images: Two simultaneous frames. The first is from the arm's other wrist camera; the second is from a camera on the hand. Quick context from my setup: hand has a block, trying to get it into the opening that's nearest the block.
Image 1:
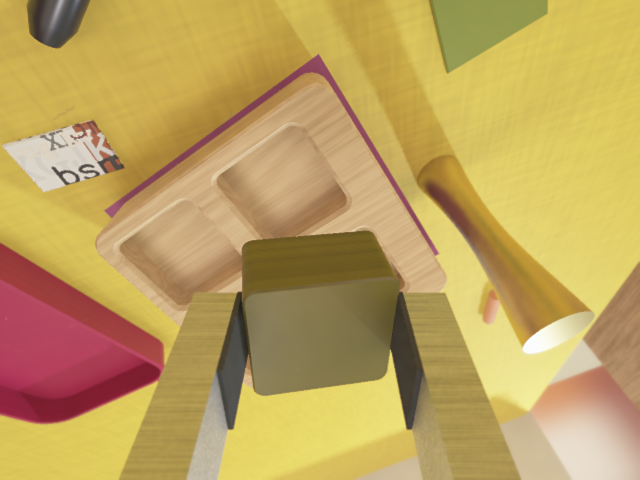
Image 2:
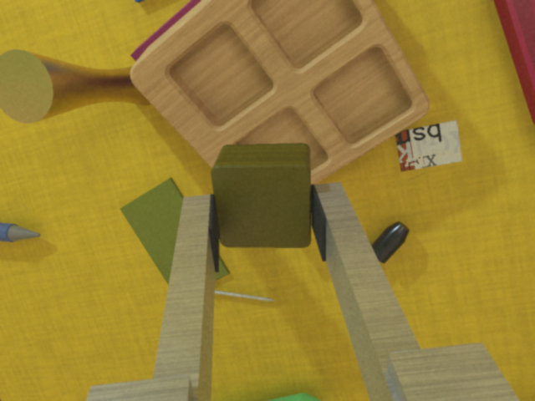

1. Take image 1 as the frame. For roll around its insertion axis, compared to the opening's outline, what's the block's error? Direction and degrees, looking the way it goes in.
Clockwise 33°
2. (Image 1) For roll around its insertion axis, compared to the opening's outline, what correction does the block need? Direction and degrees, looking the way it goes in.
Counterclockwise 33°
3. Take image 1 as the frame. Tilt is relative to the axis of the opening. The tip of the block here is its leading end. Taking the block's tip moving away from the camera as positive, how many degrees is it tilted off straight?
-5°
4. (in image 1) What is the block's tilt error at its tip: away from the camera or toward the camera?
The tip is off by 5° toward the camera.
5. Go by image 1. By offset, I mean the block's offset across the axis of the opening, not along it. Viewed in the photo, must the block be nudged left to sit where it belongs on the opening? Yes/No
Yes
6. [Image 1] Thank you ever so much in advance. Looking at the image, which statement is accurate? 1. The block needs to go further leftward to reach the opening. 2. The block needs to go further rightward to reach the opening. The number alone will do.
1
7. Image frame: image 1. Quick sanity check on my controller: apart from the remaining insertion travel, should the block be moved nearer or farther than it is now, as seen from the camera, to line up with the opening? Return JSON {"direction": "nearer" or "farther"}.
{"direction": "nearer"}
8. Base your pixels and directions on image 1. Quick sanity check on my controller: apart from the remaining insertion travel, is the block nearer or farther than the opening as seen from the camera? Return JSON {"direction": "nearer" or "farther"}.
{"direction": "farther"}
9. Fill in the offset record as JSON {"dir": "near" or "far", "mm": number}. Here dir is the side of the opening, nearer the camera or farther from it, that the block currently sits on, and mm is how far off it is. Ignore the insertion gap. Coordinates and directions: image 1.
{"dir": "far", "mm": 10.7}
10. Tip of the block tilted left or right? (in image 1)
Left
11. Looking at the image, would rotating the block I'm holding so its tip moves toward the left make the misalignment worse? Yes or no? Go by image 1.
Yes
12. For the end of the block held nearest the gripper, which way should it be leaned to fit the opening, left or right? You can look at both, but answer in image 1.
left
